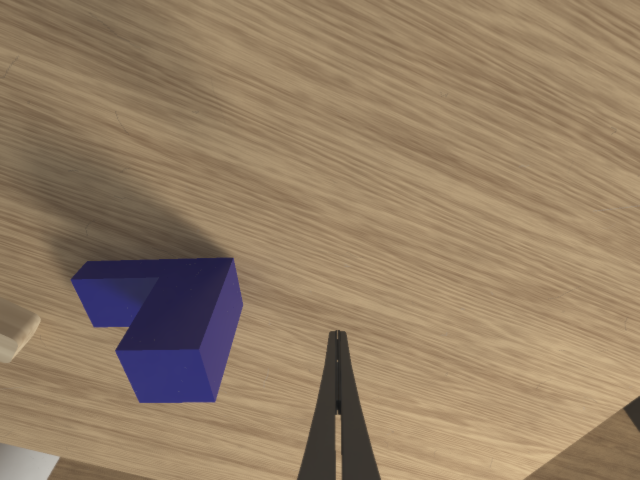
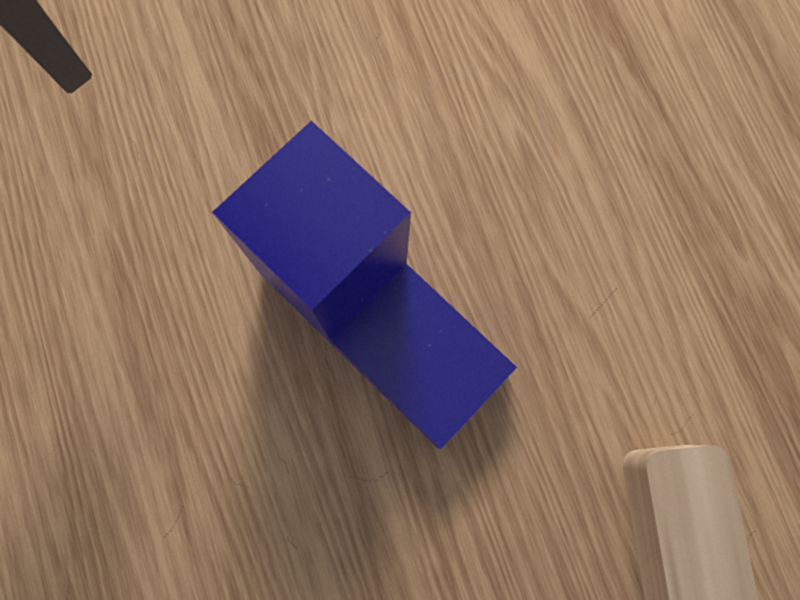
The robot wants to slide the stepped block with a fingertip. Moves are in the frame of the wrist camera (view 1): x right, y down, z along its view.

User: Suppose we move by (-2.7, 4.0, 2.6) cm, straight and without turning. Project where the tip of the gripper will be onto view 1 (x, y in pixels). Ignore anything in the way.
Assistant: (274, 412)

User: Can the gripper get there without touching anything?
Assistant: Yes

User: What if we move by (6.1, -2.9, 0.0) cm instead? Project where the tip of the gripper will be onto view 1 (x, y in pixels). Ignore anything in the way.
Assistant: (498, 260)

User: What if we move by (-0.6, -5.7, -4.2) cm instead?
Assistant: (320, 166)

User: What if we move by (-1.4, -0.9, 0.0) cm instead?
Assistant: (300, 314)

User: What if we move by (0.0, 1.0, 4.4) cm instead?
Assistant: (333, 335)
